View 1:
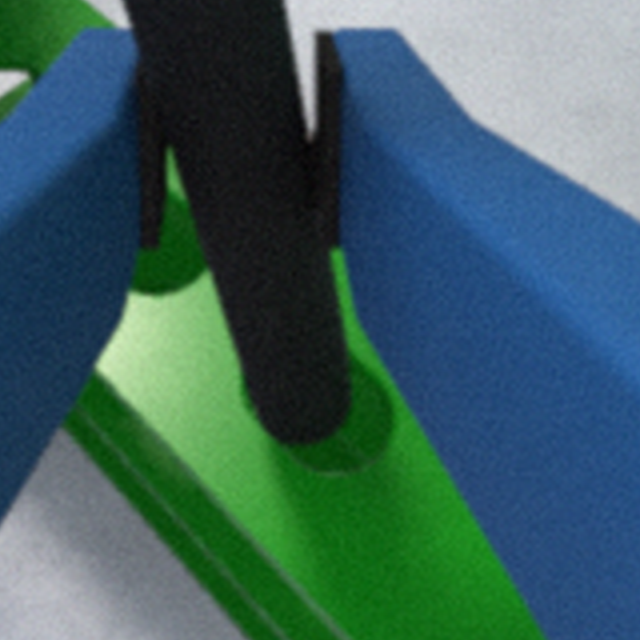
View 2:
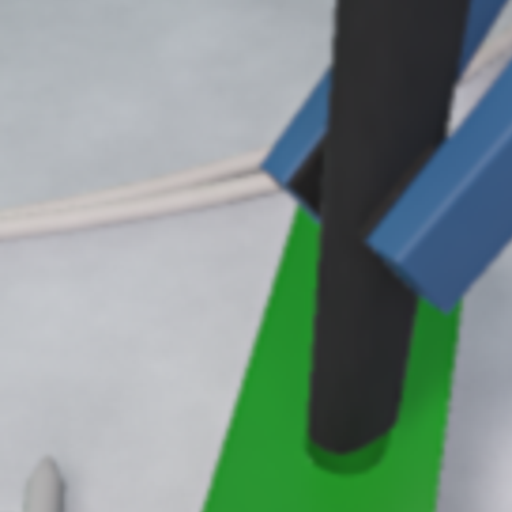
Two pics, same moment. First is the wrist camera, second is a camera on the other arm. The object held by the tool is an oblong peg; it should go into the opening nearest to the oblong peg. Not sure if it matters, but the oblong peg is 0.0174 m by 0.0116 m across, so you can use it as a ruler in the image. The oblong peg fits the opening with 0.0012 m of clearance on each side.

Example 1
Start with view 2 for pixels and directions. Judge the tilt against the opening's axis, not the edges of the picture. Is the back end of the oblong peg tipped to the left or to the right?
right
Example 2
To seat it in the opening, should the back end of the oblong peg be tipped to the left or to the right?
left
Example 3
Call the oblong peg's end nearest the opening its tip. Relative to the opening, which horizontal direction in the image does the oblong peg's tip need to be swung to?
Right
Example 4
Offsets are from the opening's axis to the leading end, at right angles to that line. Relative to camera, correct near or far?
Far
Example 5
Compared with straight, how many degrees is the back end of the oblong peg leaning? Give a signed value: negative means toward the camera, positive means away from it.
-3.4°
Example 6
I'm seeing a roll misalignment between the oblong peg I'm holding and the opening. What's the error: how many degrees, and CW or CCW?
41.9° CW
